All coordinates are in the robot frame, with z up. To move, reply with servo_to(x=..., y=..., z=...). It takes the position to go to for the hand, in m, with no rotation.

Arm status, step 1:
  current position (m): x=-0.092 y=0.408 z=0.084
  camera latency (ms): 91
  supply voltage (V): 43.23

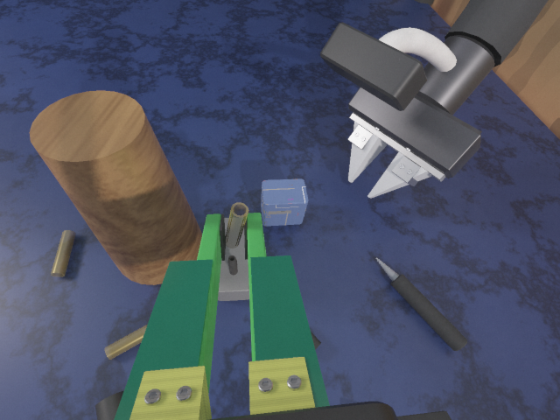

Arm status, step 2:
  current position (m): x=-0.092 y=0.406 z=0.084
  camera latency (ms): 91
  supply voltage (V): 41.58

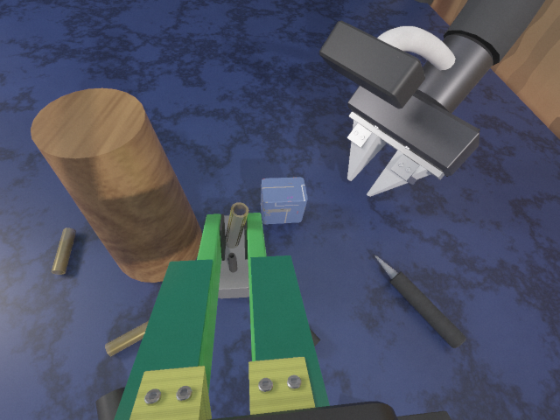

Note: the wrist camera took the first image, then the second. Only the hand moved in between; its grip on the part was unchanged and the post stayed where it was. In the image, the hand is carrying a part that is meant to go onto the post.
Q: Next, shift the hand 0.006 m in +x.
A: servo_to(x=-0.086, y=0.406, z=0.084)
